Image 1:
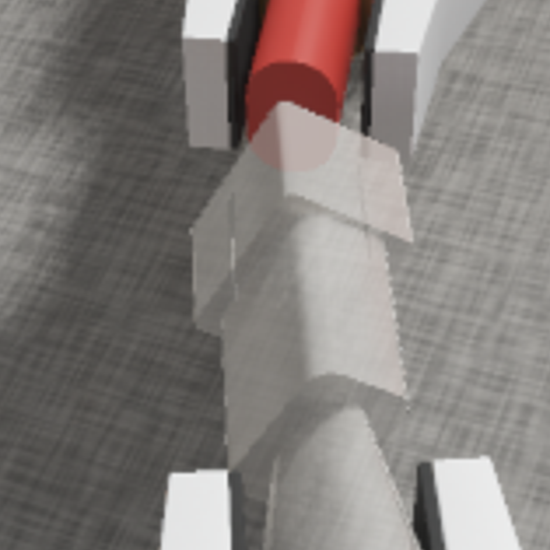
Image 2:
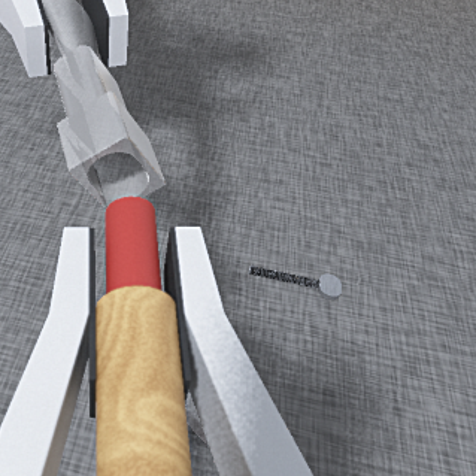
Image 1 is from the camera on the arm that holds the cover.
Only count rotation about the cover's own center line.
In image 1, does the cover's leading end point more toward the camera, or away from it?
Away
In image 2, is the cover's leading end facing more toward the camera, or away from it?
Toward
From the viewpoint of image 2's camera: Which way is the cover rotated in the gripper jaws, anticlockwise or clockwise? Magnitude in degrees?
Anticlockwise, 31°
